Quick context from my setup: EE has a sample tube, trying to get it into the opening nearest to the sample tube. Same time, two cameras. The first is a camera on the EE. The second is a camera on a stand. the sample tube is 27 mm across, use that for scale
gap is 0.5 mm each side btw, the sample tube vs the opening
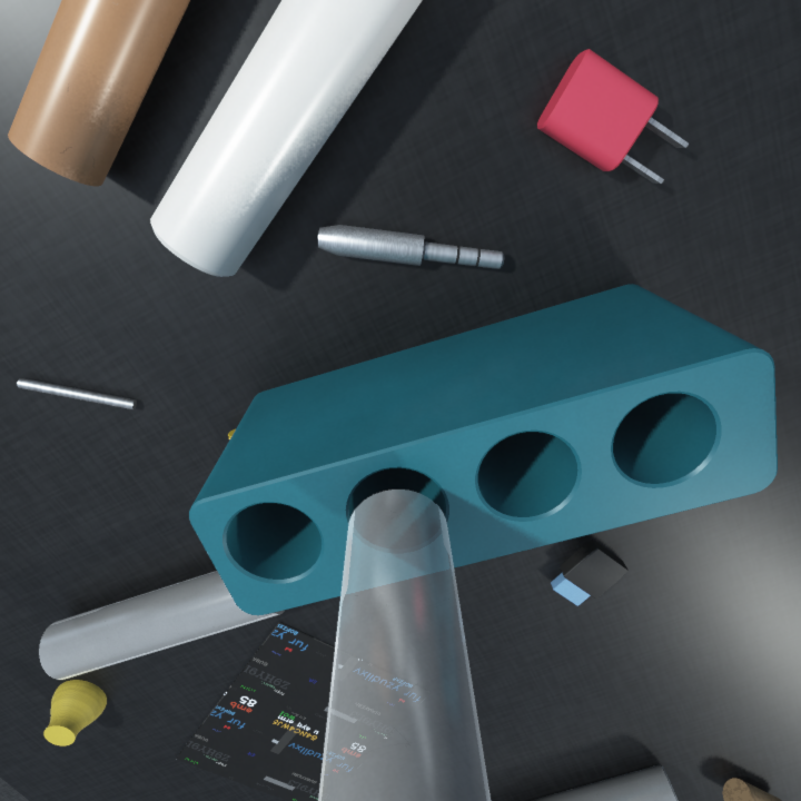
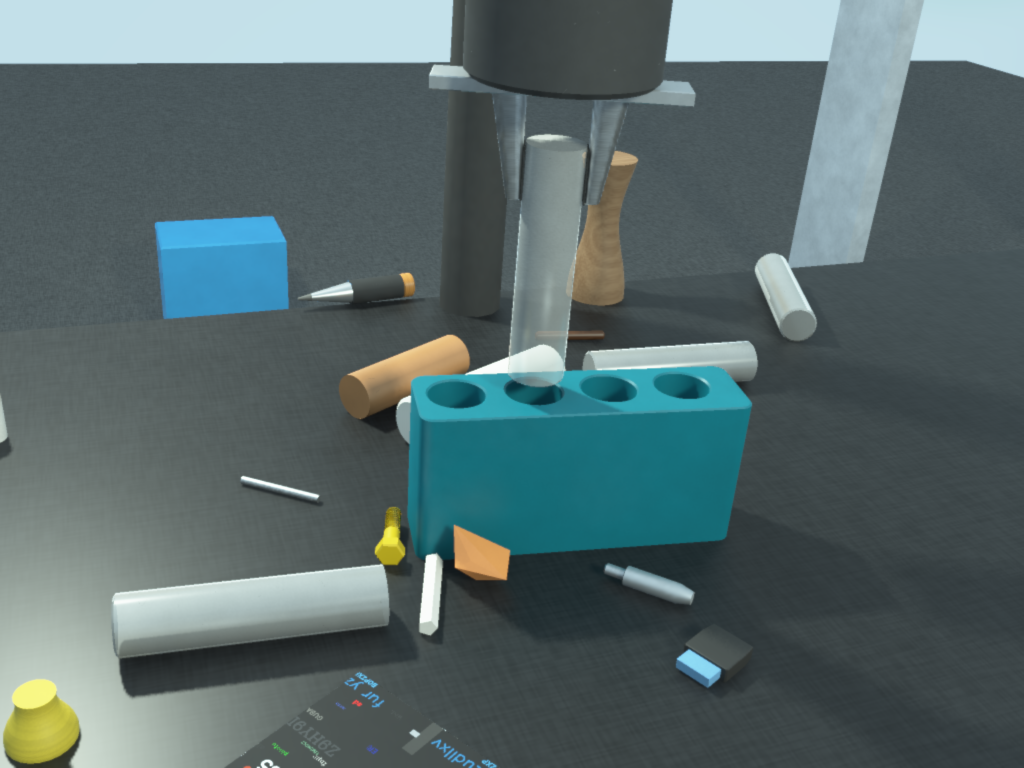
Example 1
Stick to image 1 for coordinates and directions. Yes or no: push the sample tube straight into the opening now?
Yes. It's lined up and straight, so slide it straight in.
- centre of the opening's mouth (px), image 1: [397, 511]
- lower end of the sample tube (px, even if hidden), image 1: [397, 529]
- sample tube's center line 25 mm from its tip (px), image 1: [399, 595]
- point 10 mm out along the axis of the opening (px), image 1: [398, 533]
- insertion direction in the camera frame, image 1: [-0.01, -0.40, 0.92]
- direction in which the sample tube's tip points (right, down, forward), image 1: [-0.02, -0.40, 0.92]
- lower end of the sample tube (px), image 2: [535, 375]
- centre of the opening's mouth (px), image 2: [534, 390]
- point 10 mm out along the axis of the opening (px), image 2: [535, 372]
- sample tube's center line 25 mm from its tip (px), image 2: [539, 328]
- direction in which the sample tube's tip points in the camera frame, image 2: [-0.07, 0.88, 0.46]
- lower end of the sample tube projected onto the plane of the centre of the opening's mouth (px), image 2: [533, 390]
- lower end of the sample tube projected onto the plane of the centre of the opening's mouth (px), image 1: [397, 511]
